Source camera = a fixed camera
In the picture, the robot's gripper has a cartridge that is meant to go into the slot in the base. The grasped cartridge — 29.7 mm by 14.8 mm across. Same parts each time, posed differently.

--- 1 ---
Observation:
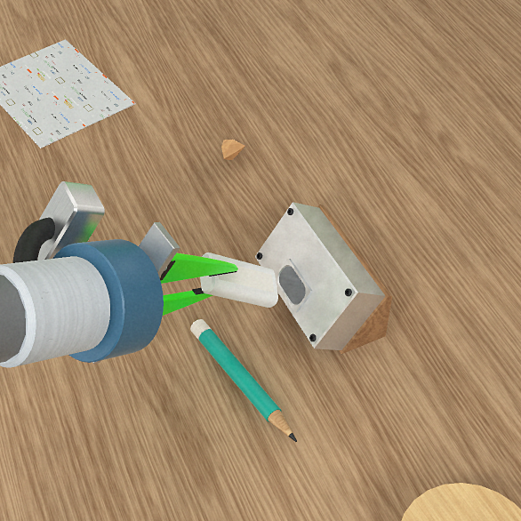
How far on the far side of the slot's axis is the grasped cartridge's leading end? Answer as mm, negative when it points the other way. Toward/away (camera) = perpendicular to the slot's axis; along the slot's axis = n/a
4
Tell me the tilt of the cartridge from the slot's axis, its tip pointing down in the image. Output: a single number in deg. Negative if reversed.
5
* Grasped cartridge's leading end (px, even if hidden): (271, 288)
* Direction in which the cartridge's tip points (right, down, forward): [0.74, 0.19, 0.64]

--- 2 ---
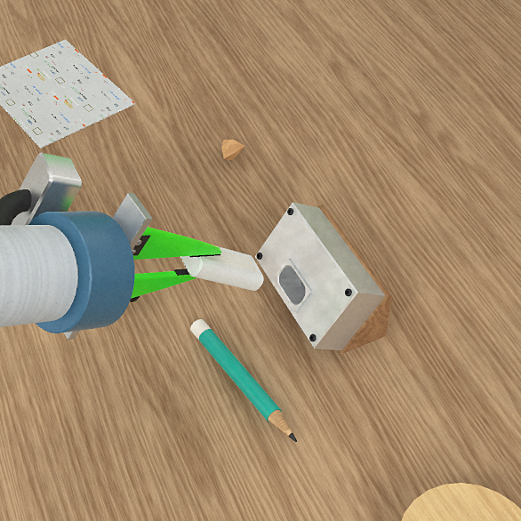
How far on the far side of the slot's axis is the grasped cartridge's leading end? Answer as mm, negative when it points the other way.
7
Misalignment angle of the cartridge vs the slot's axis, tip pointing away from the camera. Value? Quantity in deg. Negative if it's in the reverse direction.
4
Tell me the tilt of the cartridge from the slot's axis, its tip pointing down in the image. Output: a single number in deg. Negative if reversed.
5
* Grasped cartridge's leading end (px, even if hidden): (252, 273)
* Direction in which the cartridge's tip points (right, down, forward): [0.70, 0.18, 0.69]

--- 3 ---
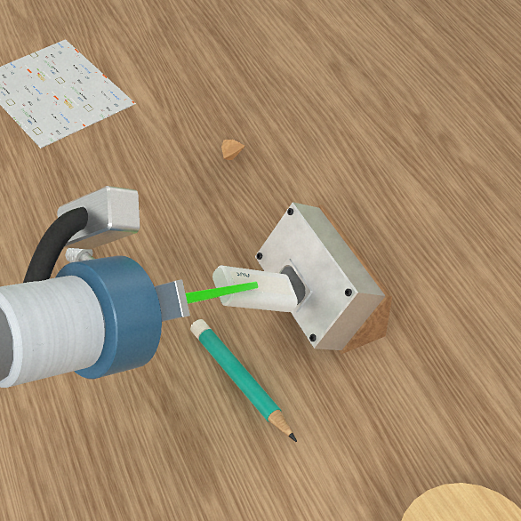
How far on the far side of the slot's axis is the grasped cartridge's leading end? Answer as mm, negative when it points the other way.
-8
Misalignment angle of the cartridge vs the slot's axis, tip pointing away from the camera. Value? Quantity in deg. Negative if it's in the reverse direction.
0
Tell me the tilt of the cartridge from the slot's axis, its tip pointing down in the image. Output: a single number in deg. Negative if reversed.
0
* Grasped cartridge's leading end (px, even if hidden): (287, 293)
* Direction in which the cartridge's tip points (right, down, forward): [0.76, 0.11, 0.64]

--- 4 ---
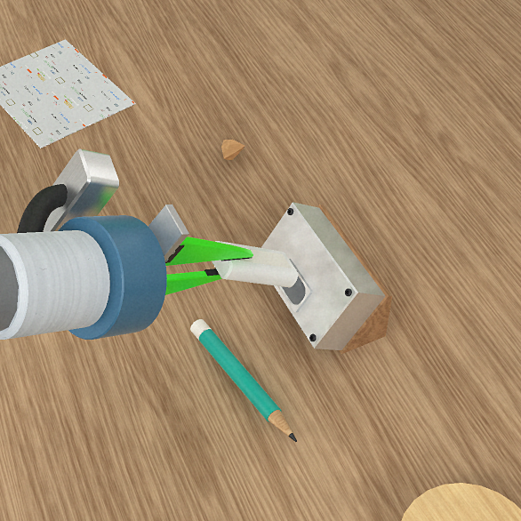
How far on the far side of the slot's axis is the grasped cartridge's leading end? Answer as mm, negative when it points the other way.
-16
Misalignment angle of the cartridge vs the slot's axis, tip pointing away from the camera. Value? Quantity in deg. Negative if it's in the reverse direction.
0
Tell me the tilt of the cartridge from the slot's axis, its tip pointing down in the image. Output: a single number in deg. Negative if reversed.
0
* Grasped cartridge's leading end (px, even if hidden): (286, 269)
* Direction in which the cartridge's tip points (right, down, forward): [0.76, 0.11, 0.64]

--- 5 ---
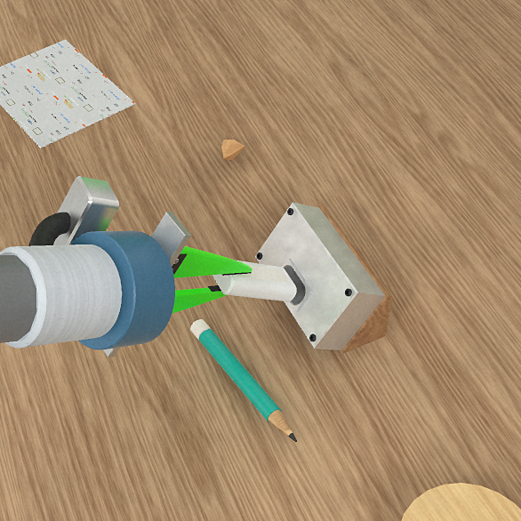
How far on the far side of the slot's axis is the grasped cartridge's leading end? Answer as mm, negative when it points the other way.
0
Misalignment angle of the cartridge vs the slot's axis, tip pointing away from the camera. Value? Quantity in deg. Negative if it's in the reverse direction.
0
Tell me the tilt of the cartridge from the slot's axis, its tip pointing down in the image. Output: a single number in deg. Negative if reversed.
0
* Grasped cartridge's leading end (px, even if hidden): (285, 284)
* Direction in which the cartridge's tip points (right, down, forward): [0.76, 0.11, 0.64]

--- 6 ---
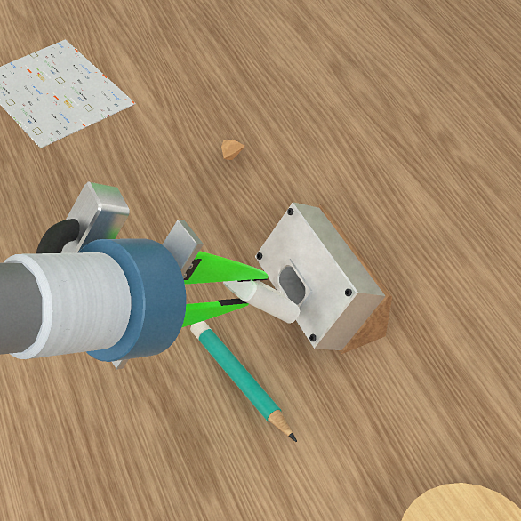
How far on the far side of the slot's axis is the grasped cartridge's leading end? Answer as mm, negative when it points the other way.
-8
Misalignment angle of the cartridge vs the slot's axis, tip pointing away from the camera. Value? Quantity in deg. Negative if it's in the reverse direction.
14
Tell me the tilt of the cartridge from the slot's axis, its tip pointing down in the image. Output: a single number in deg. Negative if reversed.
12
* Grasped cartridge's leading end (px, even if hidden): (284, 307)
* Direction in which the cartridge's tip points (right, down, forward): [0.53, 0.30, 0.79]

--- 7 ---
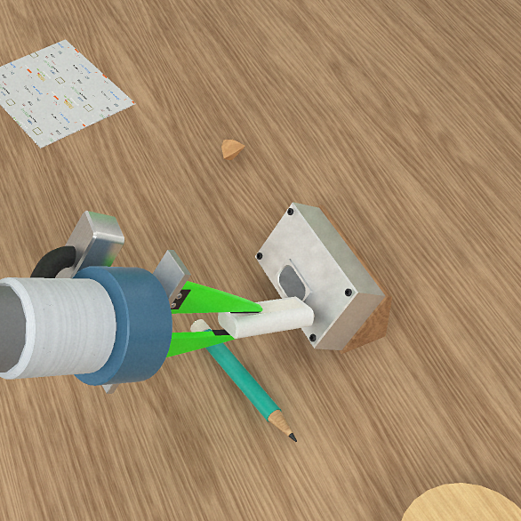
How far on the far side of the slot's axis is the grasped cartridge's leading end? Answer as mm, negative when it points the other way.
-22
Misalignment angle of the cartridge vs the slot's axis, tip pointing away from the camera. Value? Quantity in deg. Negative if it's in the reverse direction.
-12
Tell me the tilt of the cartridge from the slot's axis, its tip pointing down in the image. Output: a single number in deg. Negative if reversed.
-13
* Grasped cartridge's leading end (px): (304, 311)
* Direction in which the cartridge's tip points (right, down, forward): [0.88, -0.11, 0.47]

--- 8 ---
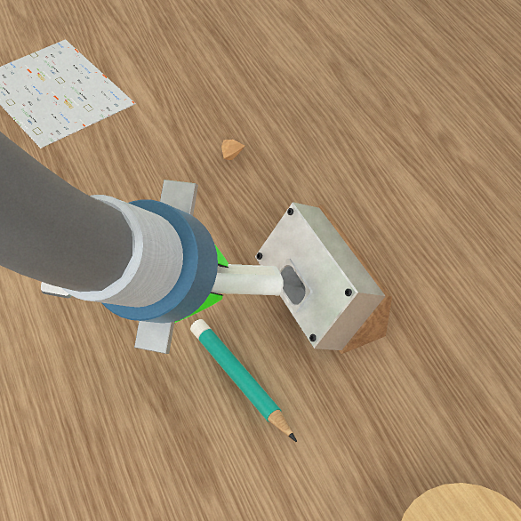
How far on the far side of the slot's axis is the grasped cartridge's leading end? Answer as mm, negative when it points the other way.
-4
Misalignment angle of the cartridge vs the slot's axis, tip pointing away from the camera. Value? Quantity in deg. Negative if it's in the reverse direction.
-30
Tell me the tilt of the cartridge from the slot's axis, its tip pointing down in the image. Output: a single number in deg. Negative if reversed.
-5
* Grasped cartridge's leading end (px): (279, 280)
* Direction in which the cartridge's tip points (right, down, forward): [0.98, 0.04, 0.17]
